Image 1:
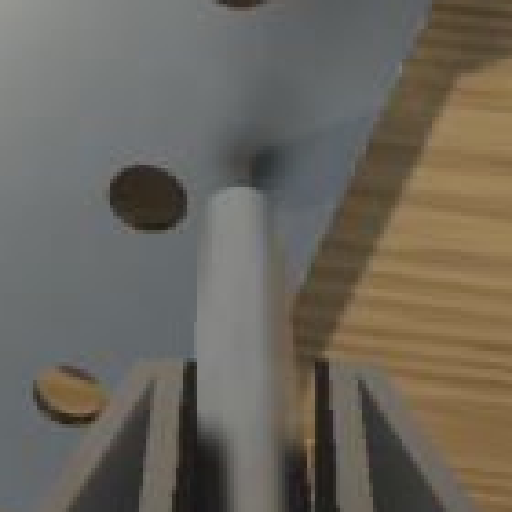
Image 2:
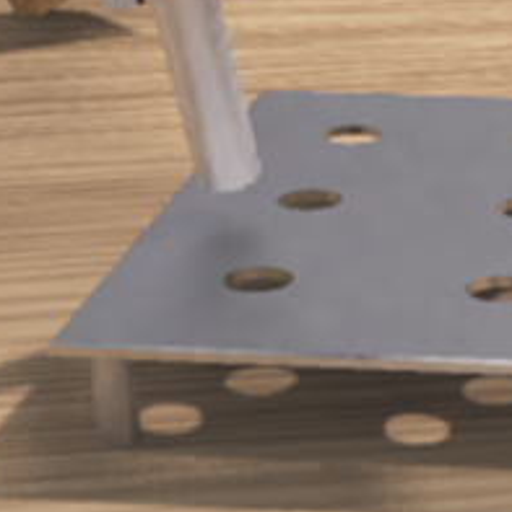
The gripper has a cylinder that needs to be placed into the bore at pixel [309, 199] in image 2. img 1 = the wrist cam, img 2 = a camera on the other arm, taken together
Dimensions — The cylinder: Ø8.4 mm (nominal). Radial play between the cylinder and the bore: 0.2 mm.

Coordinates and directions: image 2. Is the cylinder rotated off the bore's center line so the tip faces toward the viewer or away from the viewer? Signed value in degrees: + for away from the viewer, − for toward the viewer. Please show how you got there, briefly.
If it were straight, the cylinder would be seen about 72° from end-on
It's seen about 63° from end-on
Its back end leans 72 - 63 = 9° toward the viewer, so its tip points away from the viewer
So: +9
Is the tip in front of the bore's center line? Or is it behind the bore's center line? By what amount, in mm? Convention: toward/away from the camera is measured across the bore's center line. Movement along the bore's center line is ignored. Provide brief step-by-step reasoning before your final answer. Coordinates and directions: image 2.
Image 2: tip at (230, 180), bore at (309, 199)
Image 1: tip at (238, 220), bore at (147, 199)
Let g be the gap along the axis, d the offset away from image 2's camera, and s the offset to the right in image 2
s ≈ -10.2 mm
In image 2 it looks 3.0 mm out along the axis: 0.95 g + 0.33 d + 0.01 s = 3.0
In image 1 it looks -0.6 mm out along the axis: 0.67 g + 0.73 d + 0.13 s = -0.6
Solving: g = 4.3 mm, d = -2.9 mm
So: 2.9 mm in front
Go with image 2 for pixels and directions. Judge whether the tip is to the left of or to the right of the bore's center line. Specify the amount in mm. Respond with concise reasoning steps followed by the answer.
Tip at (230, 180), bore at (309, 199)
Gap along the axis ≈ 4.2 mm
Pushed straight in, it lands at (232, 210)
Its miss has a component of 77.5 px to the left
Scale that way ≈ 7.6 px/mm
Offset = 77.5 / 7.6 = 10.2 mm
So: 10.2 mm left
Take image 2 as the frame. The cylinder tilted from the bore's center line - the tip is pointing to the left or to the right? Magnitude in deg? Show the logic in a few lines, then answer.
Tip at (230, 180)
20 mm back along its center line: (195, 41)
If it were straight, that would be at (219, 31)
The difference has a component of 23.9 px to the left
At about 8.04 px/mm, that's 23.9 / 8.04 = 3.0 mm
Its back end leans asin(3.0 / 20) = 9° that way, so its tip points to the right
So: 9° right
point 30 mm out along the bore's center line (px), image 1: (68, 461)
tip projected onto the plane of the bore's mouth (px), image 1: (243, 192)
